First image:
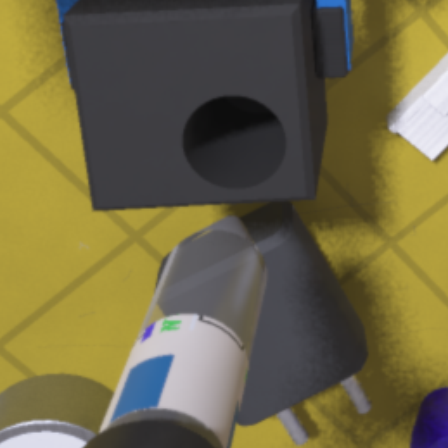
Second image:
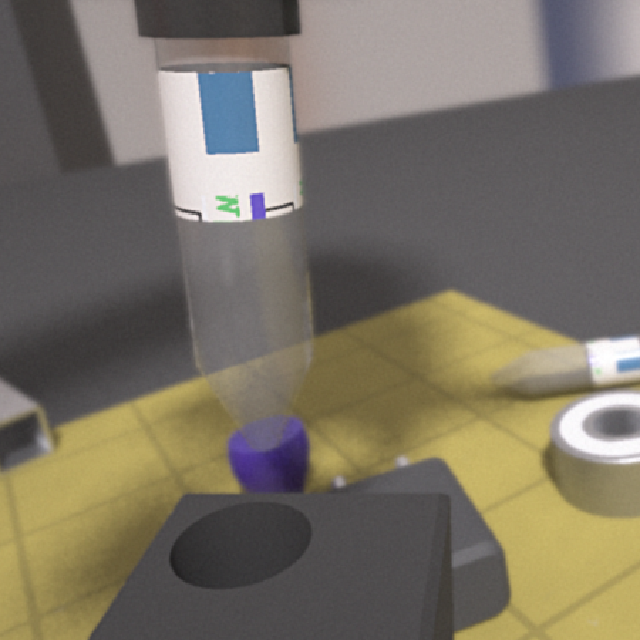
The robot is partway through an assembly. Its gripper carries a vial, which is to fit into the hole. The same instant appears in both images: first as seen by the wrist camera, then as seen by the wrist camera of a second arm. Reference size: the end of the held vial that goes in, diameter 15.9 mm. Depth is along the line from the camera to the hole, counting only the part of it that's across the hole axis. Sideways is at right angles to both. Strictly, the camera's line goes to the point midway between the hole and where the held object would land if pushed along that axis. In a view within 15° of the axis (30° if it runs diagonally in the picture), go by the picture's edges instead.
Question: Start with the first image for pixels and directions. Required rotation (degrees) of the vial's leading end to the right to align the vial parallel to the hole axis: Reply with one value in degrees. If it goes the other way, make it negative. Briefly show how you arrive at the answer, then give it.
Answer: Leading end at [231, 226]
30 mm back along its center line: [197, 338]
If it were straight, that would be at [197, 338]
The difference has a component of 0.0 px to the right
At about 7.08 px/mm, that's 0.0 / 7.08 = 0.0 mm
Its rear end leans asin(0.0 / 30) = 0° that way
Answer: 0

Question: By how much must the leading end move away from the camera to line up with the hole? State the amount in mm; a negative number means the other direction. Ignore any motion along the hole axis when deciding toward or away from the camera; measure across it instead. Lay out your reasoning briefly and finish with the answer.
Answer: The first image: leading end at [231, 226], hole at [234, 142]
The second image: leading end at [265, 444], hole at [242, 542]
Let g be the gap along the axis, d the offset away from the first image's camera, and s the offset to the right in the first image
s ≈ 4.0 mm
In the first image it looks 13.4 mm out along the axis: 0.47 g + 0.88 d - 0.02 s = 13.4
In the second image it looks 12.6 mm out along the axis: 0.82 g + 0.42 d + 0.39 s = 12.6
Solving: g = 7.7 mm, d = 11.2 mm
Answer: -11.2

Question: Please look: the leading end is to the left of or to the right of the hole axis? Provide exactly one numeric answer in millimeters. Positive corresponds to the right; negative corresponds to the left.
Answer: 4.0
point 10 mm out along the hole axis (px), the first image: [224, 169]
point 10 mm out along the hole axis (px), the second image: [234, 477]
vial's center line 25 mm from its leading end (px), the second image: [248, 281]
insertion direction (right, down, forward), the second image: [0.00, 0.95, 0.31]
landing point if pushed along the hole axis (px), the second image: [270, 490]
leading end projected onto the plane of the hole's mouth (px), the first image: [238, 202]
